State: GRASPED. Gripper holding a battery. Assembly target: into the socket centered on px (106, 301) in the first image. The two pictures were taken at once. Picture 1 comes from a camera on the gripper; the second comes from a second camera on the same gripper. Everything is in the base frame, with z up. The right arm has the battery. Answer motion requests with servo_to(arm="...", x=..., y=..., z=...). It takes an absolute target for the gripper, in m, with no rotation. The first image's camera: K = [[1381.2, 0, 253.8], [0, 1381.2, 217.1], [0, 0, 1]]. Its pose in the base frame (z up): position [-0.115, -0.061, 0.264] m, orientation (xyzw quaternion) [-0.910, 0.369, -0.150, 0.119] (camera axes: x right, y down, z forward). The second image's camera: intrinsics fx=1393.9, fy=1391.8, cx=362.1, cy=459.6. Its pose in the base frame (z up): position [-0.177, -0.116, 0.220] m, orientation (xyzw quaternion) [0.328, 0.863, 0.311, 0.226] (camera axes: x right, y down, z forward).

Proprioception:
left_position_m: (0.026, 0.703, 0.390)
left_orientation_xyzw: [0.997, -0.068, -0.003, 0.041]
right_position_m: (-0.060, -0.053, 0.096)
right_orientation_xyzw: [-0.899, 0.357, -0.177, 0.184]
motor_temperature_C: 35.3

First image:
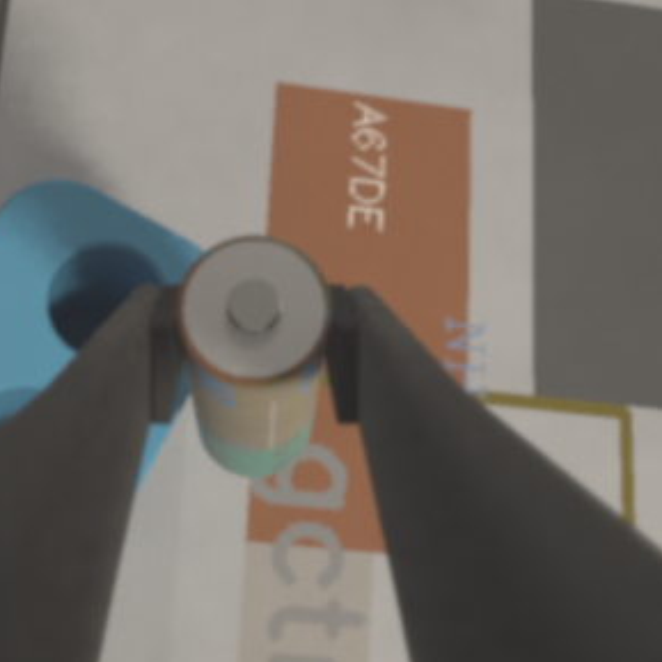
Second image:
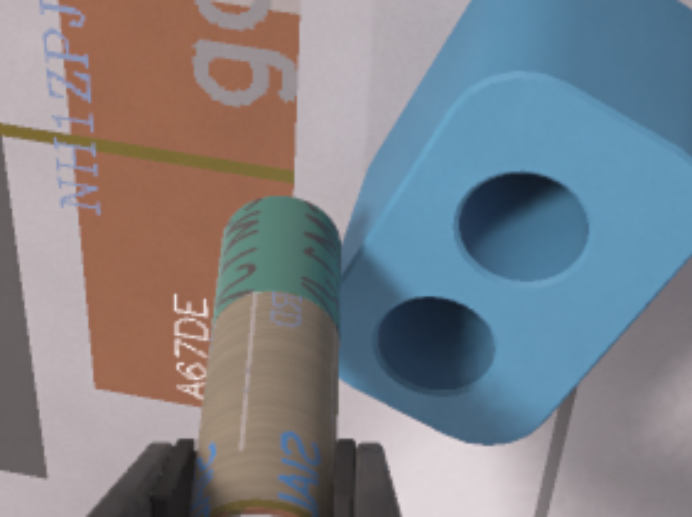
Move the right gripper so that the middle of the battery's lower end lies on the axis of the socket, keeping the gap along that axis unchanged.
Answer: servo_to(arm="right", x=-0.063, y=-0.022, z=0.096)
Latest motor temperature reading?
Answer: 35.3 C
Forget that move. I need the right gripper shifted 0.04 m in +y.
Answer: servo_to(arm="right", x=-0.060, y=-0.013, z=0.096)
